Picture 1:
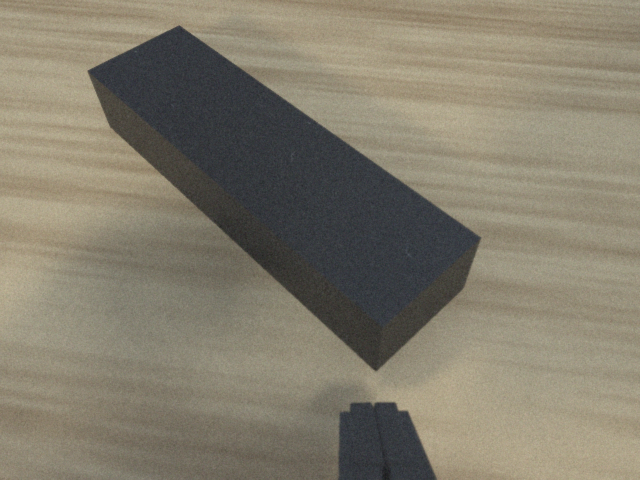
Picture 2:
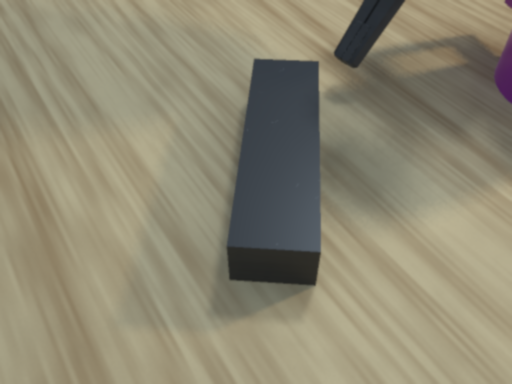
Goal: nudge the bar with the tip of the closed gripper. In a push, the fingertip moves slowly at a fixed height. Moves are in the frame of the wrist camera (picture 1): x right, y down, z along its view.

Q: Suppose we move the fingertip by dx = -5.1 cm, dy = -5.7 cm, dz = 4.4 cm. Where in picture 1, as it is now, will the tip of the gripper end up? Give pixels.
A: (182, 176)

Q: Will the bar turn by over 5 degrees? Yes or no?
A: No

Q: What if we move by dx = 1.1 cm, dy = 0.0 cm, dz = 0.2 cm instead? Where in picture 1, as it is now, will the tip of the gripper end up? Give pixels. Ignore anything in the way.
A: (423, 422)

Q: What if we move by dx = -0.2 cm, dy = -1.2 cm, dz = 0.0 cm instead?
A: (362, 369)

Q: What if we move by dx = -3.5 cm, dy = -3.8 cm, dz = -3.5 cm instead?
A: (158, 247)
